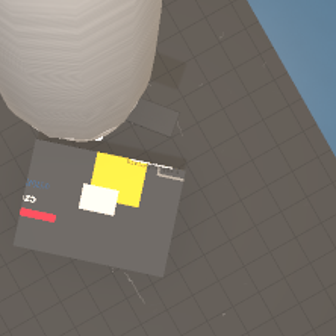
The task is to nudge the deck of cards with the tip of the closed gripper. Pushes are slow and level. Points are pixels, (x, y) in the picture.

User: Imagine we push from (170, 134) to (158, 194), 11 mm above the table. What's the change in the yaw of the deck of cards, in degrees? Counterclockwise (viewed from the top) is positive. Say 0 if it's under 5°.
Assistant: -20
